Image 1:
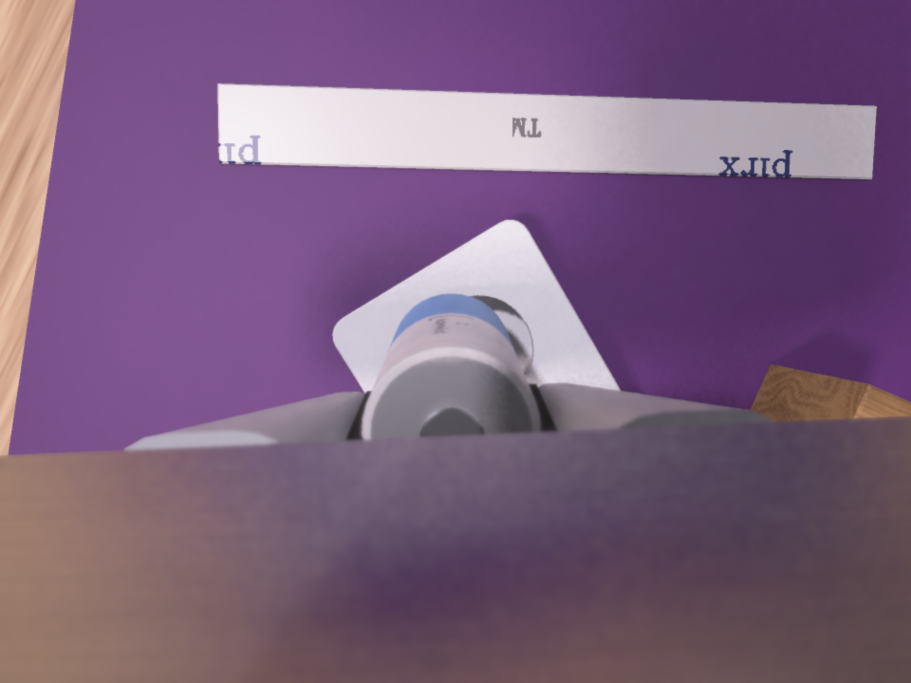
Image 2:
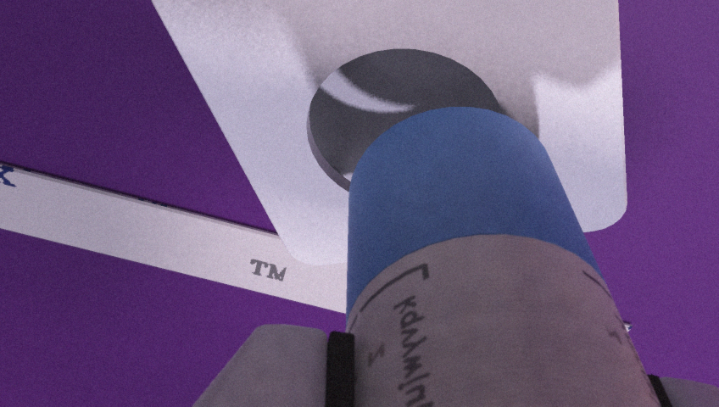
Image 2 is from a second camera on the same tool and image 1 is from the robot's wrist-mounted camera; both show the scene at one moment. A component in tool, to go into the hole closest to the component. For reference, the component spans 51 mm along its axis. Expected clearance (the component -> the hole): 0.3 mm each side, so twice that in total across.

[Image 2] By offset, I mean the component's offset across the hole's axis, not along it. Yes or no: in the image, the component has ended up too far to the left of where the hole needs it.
No
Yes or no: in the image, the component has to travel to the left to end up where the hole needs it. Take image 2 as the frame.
Yes
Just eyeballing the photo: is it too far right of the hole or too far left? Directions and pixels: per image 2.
It's too far right.
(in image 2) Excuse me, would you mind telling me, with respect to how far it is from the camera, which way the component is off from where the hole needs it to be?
Too far from the camera
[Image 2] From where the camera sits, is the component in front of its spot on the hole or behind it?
behind
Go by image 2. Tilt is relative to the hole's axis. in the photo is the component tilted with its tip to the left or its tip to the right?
left
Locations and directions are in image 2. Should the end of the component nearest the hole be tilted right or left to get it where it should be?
right
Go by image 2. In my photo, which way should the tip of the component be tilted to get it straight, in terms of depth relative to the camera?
Toward the camera
